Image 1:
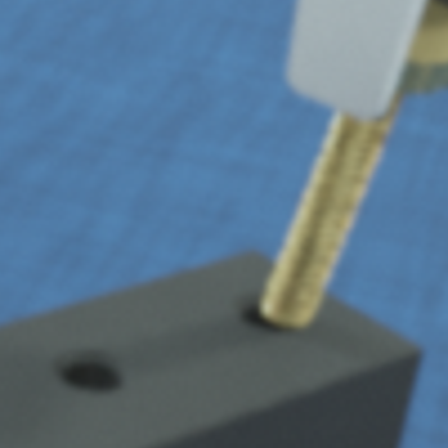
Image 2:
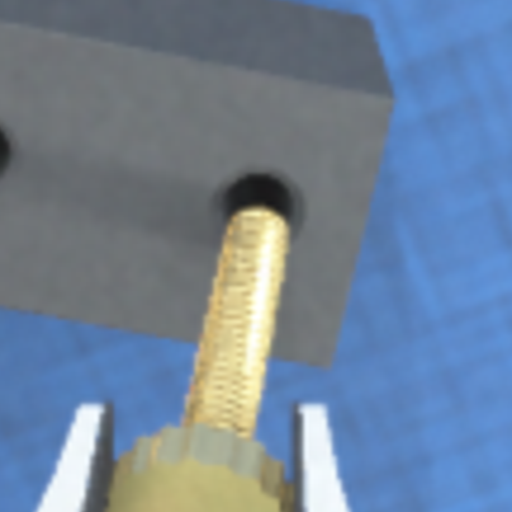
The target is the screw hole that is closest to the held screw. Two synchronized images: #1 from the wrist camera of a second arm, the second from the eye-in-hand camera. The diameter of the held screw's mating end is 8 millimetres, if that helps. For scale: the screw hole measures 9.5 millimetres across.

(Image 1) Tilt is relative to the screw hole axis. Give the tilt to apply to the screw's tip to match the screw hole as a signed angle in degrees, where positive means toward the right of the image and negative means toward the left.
+8.4°

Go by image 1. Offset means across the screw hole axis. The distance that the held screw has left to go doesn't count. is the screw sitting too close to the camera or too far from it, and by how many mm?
too close to the camera, 1 mm

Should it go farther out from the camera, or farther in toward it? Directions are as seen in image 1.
Farther out from the camera, 1 mm.

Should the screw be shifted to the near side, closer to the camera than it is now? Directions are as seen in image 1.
No

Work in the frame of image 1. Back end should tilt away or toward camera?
away

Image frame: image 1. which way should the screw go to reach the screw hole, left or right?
left

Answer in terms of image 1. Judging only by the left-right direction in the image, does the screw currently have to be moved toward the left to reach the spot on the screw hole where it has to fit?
Yes

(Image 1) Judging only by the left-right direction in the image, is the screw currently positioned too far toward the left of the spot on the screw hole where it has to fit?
No
